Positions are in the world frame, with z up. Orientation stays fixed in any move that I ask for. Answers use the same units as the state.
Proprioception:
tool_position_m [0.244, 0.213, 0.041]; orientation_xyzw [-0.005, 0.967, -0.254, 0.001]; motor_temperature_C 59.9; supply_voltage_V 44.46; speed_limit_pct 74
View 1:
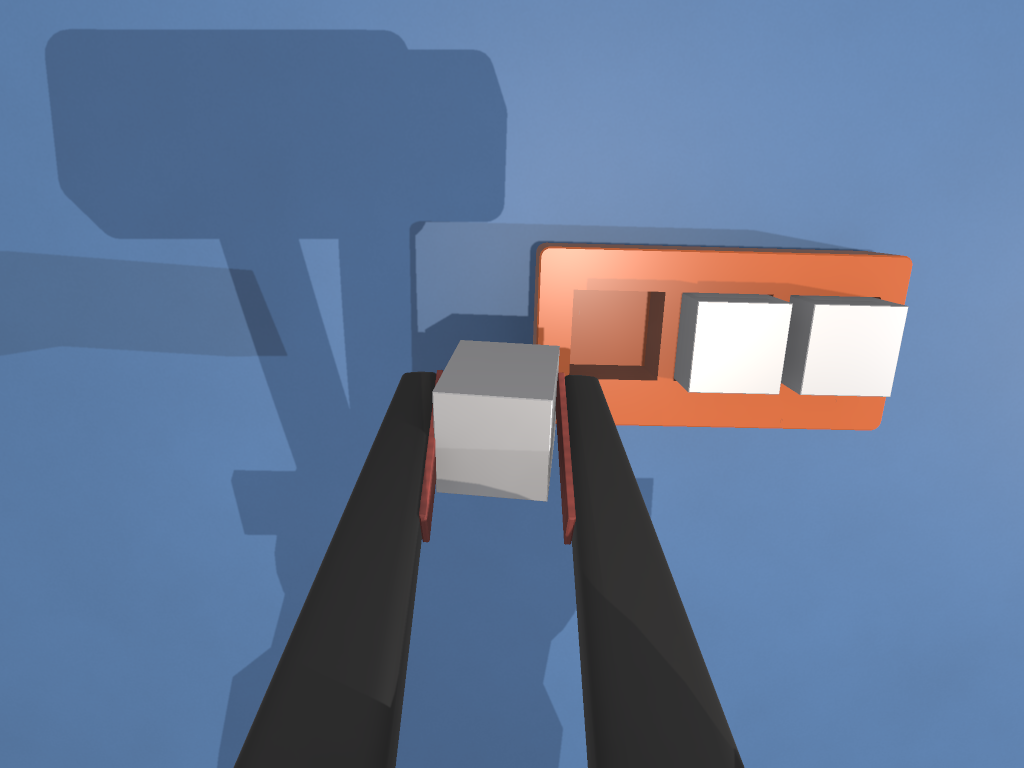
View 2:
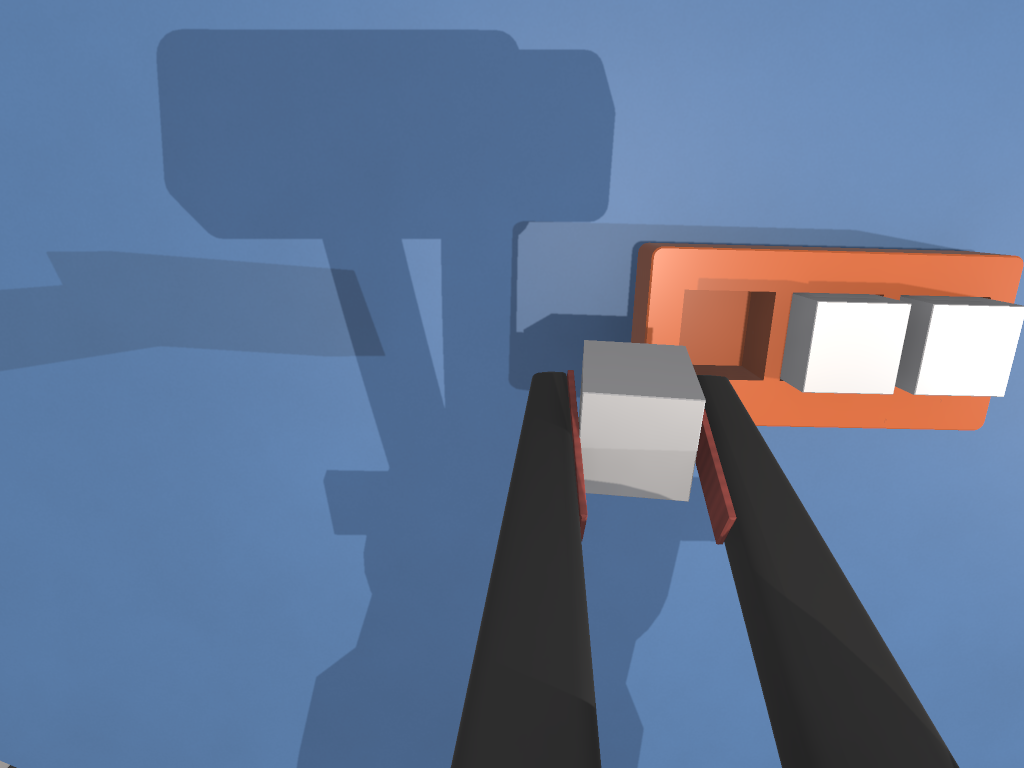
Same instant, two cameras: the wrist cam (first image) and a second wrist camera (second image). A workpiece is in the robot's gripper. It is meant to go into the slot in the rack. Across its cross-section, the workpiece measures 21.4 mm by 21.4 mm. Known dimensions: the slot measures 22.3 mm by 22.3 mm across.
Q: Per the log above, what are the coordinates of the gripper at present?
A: [0.244, 0.213, 0.041]
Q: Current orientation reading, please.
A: [-0.005, 0.967, -0.254, 0.001]
